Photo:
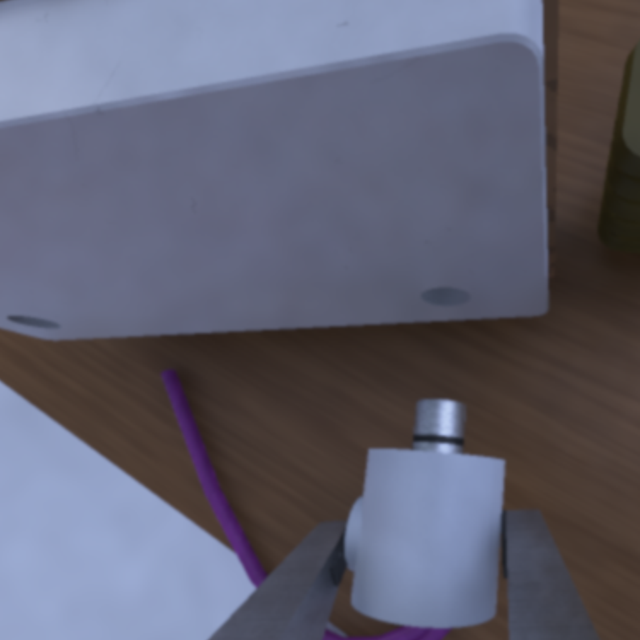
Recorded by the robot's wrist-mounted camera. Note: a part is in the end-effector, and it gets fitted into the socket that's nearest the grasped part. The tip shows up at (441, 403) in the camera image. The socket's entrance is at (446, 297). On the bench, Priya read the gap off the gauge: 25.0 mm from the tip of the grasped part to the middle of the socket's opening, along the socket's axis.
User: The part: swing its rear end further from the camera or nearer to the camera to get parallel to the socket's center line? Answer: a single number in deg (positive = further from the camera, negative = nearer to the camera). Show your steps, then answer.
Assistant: If it were straight, the part would be seen about 82° from end-on
It's seen about 81° from end-on
Its rear end leans 82 - 81 = 1° nearer to the camera, so its tip points further from the camera
=> 1
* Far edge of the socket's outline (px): (445, 306)
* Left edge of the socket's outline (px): (420, 296)
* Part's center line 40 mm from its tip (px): (423, 603)
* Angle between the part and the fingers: 57°
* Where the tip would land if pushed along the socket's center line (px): (444, 292)
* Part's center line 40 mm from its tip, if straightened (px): (437, 603)
